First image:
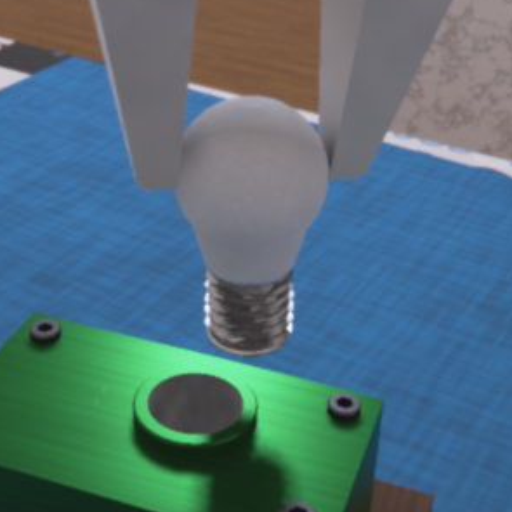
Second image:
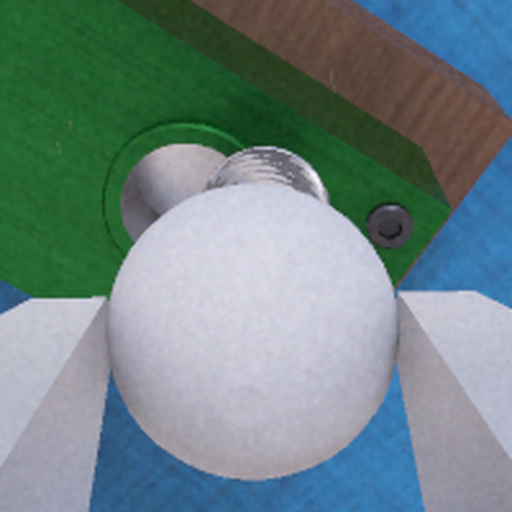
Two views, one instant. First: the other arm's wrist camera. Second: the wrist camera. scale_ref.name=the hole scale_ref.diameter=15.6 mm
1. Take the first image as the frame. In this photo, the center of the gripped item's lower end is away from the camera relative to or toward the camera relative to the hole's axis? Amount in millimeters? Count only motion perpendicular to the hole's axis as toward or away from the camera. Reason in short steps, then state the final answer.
The first image: leading end at (248,333), hole at (195,402)
The second image: leading end at (264,205), hole at (186,207)
Let g be the gap along the axis, d the offset away from the first image's camera, and s the offset to the right in the first image
s ≈ 8.1 mm
In the first image it looks 11.0 mm out along the axis: 0.78 g + 0.62 d - 0.02 s = 11.0
In the second image it looks -1.9 mm out along the axis: 0.35 g - 0.94 d + 0.01 s = -1.9
Solving: g = 9.7 mm, d = 5.7 mm
Answer: Away, 5.7 mm
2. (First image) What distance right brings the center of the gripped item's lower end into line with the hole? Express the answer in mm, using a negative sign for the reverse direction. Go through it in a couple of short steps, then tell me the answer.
Leading end at (248,333), hole at (195,402)
Gap along the axis ≈ 9.6 mm
Pushed straight in, it lands at (246,381)
Its miss has a component of 49.7 px right
Scale that way ≈ 6.14 px/mm
Offset = 49.7 / 6.14 = 8.1 mm
Answer: -8.1
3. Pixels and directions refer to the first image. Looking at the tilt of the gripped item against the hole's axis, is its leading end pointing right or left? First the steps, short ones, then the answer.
Leading end at (248,333)
30 mm back along its center line: (250,167)
If it were straight, that would be at (257,167)
The difference has a component of 6.5 px left
At about 6.66 px/mm, that's 6.5 / 6.66 = 1.0 mm
Its tail end leans asin(1.0 / 30) = 2° that way, so its leading end points right
Answer: Right
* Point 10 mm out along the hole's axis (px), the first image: (197,350)
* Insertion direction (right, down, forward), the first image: [-0.04, 0.91, 0.42]
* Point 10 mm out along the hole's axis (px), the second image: (179,239)
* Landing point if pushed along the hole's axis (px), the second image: (265,177)
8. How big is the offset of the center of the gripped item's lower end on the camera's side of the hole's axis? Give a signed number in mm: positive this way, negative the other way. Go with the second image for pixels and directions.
+4.8
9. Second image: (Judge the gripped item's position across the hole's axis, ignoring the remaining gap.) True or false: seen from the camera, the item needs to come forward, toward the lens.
False
